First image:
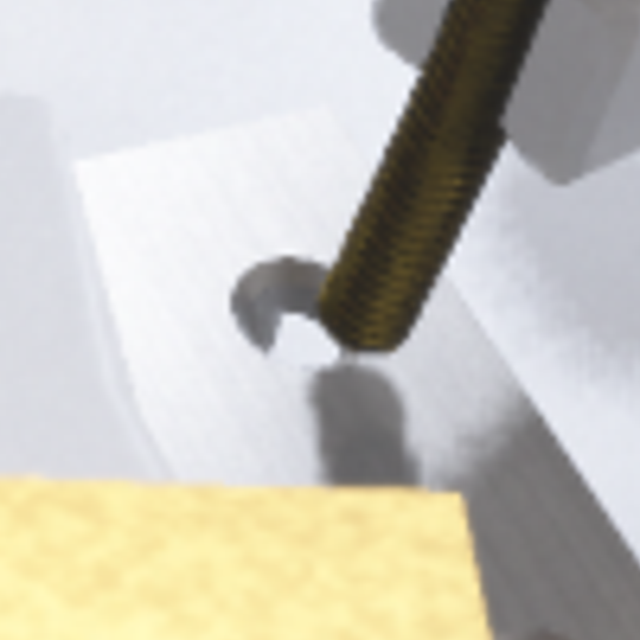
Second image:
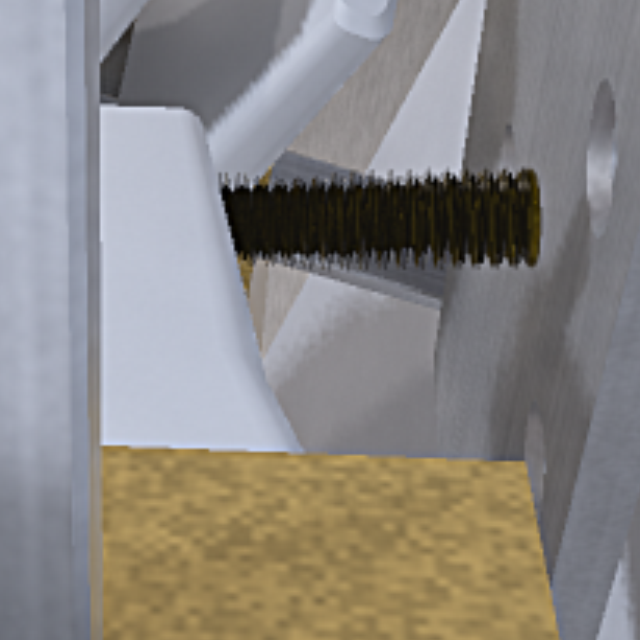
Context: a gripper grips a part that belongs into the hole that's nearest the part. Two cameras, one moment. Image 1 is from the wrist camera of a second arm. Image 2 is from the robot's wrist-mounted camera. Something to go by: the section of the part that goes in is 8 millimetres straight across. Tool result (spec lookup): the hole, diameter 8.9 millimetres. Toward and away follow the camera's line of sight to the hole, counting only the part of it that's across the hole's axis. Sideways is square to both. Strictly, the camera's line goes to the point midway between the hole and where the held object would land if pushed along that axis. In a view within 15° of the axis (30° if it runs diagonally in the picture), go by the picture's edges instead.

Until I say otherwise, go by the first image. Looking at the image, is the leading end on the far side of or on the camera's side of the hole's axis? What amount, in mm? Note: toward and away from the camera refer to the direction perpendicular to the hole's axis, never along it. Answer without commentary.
2.5 mm to the camera's side
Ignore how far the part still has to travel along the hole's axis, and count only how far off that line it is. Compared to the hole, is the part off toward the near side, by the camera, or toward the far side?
Toward the near side, 2.5 mm.
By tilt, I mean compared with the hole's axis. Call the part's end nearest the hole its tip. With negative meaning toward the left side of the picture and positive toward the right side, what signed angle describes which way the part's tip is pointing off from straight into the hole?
-3°
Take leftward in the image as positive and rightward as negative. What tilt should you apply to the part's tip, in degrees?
-3°
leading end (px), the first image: (362, 319)
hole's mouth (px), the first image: (303, 312)
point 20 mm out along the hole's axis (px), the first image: (364, 141)
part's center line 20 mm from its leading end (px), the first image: (441, 152)
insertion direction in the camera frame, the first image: [-0.14, 0.64, 0.75]
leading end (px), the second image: (535, 218)
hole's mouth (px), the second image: (601, 158)
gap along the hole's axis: 4.4 mm
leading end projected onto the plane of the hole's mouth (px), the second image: (592, 220)
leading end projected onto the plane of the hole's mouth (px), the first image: (349, 354)
